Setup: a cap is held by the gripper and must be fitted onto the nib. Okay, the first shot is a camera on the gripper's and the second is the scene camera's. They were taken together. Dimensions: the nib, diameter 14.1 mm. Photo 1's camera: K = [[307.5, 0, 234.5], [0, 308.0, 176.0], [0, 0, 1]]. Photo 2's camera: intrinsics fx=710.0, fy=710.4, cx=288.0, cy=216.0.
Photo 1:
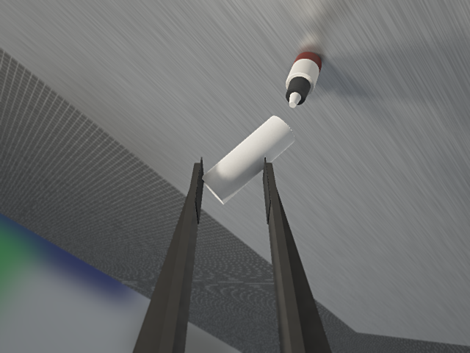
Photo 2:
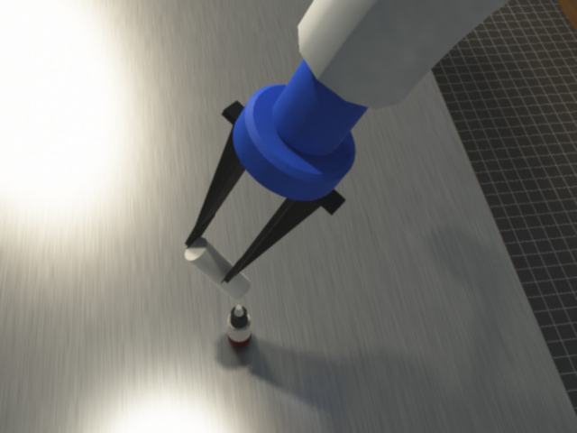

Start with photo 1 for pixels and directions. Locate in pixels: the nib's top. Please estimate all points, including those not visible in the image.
(292, 105)
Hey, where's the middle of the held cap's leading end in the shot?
(283, 129)
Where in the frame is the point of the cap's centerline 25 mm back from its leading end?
(250, 157)
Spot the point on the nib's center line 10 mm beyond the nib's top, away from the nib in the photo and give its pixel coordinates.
(288, 115)
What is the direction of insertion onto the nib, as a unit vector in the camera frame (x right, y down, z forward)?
[0.34, -0.75, 0.57]
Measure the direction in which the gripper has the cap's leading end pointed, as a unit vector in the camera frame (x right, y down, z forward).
[0.74, -0.65, 0.14]
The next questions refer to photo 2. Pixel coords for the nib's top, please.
(238, 307)
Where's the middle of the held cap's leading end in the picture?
(239, 288)
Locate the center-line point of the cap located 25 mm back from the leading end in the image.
(220, 270)
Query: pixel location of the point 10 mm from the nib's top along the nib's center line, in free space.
(238, 300)
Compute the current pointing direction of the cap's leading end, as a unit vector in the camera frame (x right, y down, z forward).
[0.53, 0.58, 0.62]
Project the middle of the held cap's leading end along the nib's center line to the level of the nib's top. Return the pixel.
(240, 305)
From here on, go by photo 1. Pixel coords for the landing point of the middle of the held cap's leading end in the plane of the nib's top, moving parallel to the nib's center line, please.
(293, 102)
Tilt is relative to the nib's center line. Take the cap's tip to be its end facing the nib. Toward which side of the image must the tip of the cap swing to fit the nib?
Left
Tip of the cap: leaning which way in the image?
Right
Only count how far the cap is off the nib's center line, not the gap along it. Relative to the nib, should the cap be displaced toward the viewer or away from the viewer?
Away from the viewer
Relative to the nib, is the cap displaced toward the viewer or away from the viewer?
Toward the viewer
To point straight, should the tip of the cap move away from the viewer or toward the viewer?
away
